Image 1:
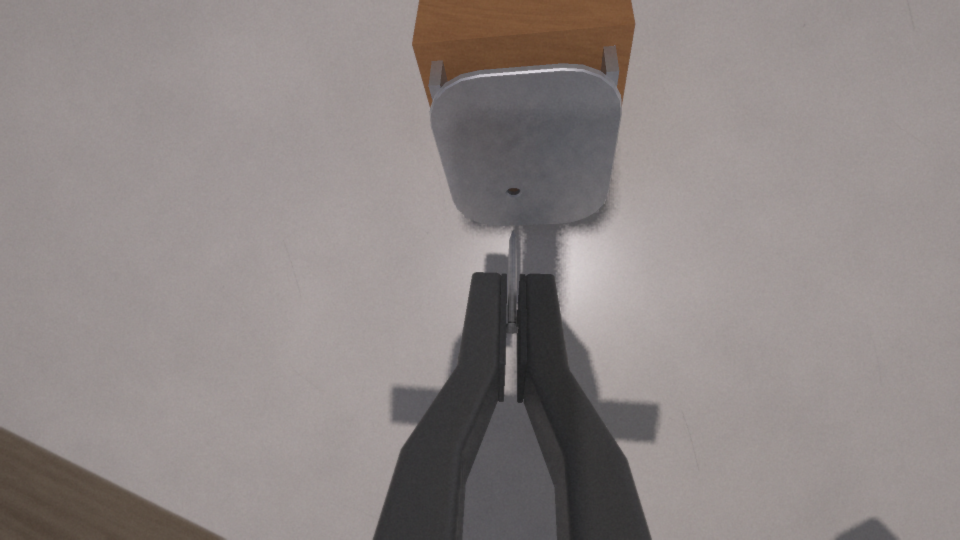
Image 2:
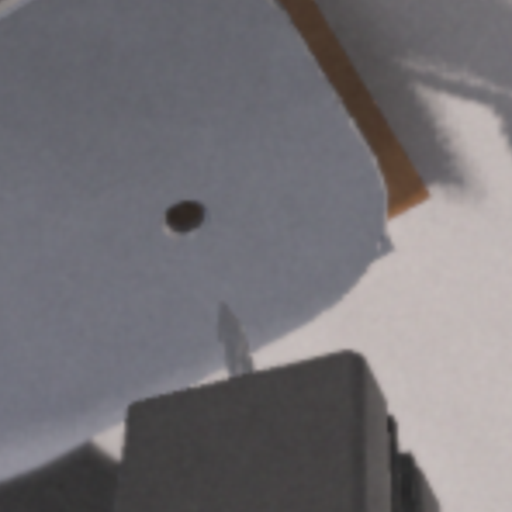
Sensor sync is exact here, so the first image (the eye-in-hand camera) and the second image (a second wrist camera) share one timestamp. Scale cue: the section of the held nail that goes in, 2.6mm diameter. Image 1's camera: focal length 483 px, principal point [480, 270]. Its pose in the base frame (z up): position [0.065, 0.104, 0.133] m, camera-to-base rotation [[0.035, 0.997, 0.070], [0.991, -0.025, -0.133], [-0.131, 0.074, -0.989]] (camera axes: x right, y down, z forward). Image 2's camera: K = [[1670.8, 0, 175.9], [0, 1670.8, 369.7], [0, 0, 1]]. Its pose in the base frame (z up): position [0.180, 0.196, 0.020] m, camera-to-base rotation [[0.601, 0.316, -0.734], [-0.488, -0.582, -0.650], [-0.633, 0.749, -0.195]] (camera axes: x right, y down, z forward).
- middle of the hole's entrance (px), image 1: [513, 192]
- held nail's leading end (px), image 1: [513, 230]
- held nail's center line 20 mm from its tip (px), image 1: [512, 287]
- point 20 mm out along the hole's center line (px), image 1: [513, 245]
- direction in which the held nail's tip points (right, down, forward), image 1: [0.04, -0.88, 0.48]
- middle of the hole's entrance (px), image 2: [185, 220]
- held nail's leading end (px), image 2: [221, 302]
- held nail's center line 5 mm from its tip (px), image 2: [231, 337]
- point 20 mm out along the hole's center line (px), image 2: [222, 352]
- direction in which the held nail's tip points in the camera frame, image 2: [-0.16, -0.67, 0.72]
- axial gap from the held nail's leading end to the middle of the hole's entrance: 14 mm
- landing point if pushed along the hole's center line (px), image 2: [197, 215]
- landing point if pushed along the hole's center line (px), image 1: [513, 195]

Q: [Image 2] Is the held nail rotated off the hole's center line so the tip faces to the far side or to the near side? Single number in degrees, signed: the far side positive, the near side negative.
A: 0

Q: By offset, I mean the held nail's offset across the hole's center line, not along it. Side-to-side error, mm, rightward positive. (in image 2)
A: 1 mm

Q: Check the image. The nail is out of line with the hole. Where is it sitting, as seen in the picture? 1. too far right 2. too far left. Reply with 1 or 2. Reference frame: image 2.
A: 1
